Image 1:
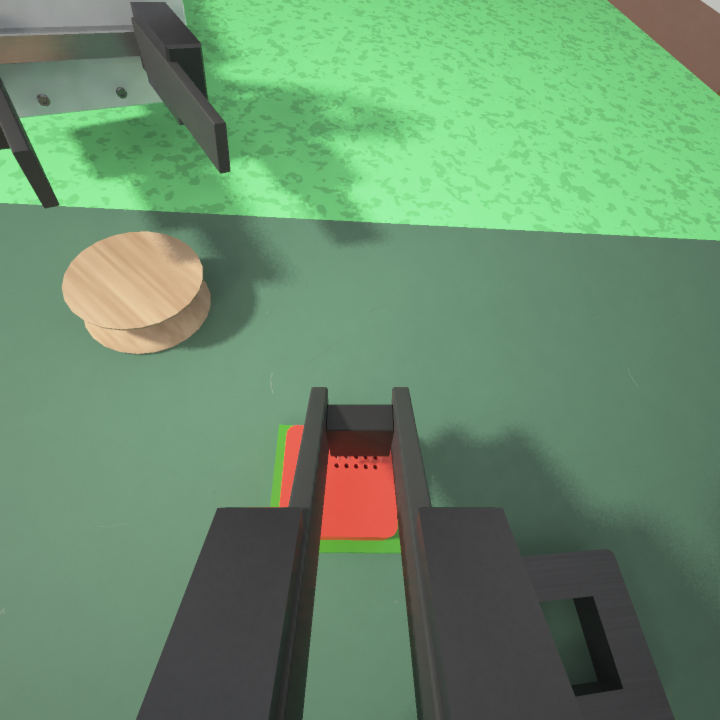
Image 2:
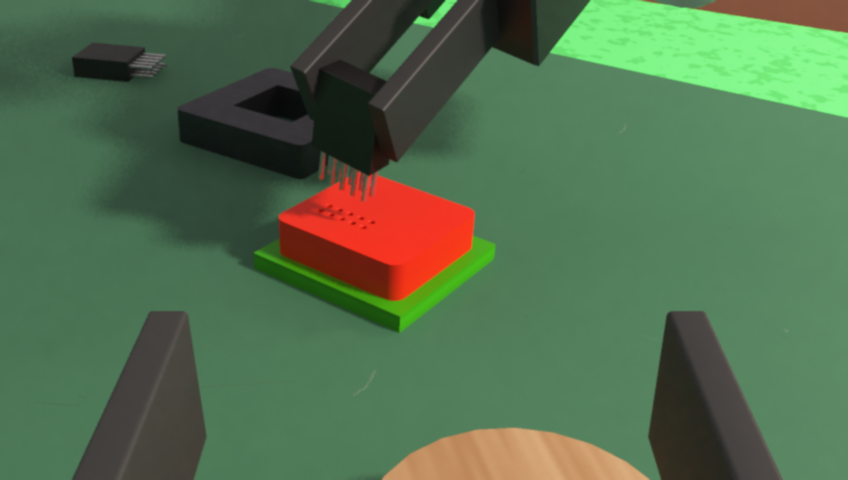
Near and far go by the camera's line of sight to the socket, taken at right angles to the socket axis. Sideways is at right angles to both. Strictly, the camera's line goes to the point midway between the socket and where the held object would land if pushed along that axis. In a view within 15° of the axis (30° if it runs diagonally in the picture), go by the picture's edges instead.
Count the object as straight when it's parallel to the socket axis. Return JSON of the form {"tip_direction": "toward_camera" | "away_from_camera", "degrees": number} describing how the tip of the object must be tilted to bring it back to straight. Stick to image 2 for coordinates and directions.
{"tip_direction": "toward_camera", "degrees": 6}
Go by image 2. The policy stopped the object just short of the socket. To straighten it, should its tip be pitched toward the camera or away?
Its tip should be pitched toward the camera.
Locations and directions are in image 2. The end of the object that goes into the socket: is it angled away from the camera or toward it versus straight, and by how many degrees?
Away from the camera, 6°
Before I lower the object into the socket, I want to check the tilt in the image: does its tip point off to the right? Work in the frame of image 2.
No
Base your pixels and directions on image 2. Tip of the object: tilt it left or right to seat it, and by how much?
Right by 5°
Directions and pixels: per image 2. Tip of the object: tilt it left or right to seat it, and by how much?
Right by 5°
